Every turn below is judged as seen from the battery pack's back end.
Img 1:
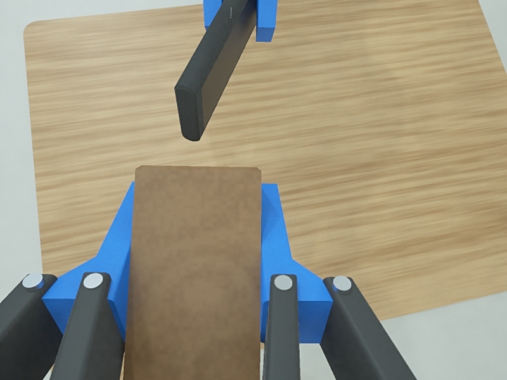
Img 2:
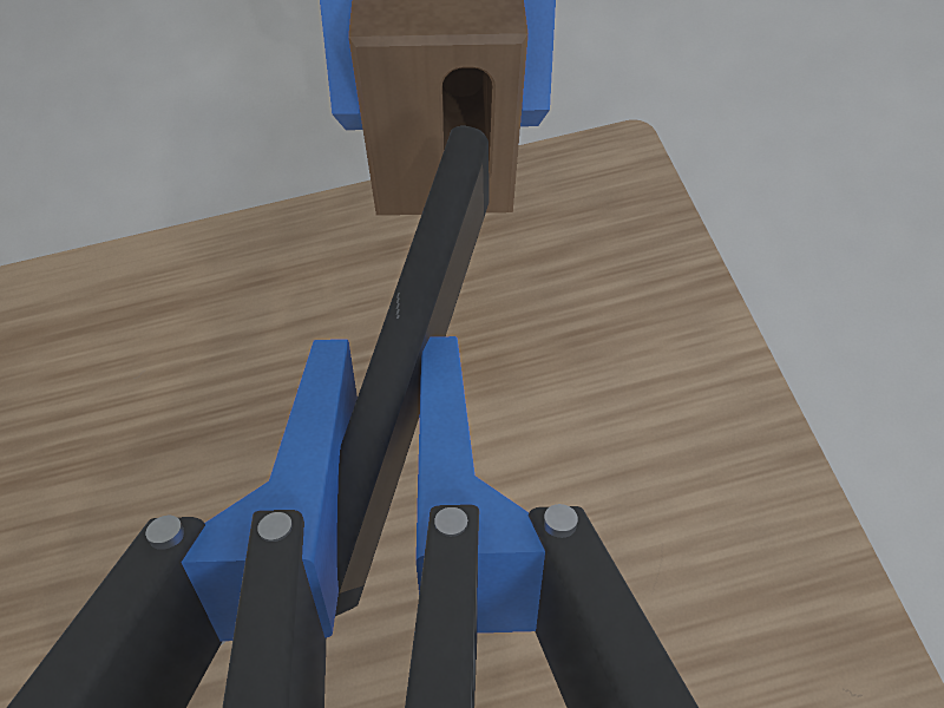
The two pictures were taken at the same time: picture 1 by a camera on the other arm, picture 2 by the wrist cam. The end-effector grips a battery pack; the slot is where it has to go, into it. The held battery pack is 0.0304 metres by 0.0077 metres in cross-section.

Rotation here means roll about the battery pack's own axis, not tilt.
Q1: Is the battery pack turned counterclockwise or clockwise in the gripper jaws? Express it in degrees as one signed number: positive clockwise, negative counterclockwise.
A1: -3
